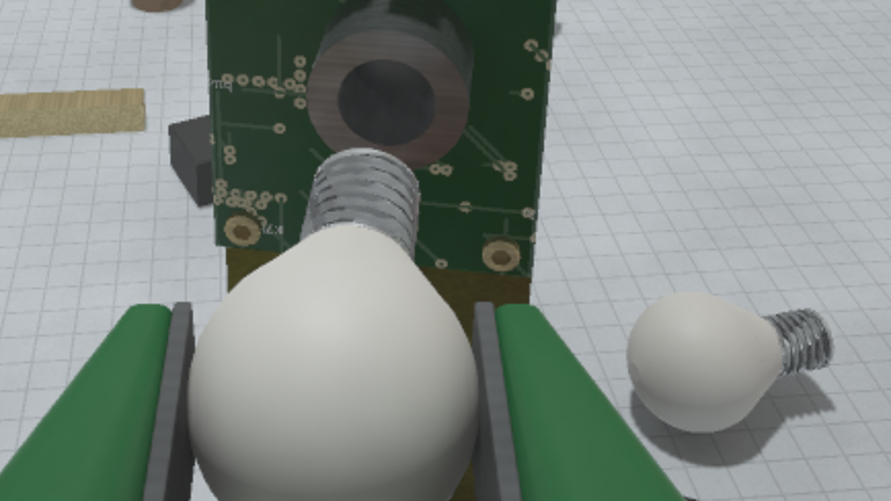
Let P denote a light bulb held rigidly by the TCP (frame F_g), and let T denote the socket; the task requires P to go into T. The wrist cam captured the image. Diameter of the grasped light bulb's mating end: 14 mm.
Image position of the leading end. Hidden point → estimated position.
(366, 186)
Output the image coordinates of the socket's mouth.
(386, 103)
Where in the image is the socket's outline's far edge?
(377, 144)
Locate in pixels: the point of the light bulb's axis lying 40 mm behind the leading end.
(322, 464)
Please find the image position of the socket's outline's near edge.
(395, 60)
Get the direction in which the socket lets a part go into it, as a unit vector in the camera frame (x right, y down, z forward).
[0.15, -0.40, 0.90]
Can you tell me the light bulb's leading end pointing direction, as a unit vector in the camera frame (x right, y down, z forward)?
[0.13, -0.53, 0.84]
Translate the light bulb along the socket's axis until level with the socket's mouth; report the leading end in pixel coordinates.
(387, 91)
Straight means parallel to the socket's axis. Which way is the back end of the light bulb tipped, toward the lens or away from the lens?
Away from the lens
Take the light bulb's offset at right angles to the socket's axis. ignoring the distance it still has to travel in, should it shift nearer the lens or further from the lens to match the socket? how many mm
further from the lens, 2 mm
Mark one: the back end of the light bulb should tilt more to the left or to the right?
left
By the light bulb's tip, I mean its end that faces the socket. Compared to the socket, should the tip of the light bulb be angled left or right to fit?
Right.
